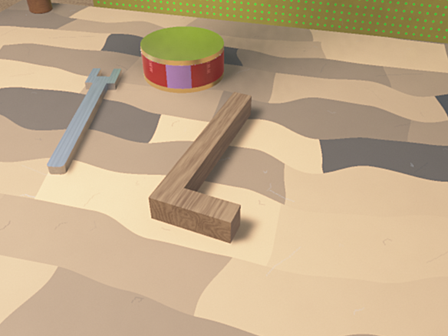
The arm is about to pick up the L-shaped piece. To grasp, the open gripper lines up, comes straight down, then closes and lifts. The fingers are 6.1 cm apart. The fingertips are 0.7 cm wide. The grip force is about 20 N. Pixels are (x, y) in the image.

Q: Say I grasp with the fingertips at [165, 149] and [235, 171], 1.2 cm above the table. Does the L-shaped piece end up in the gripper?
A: Yes.
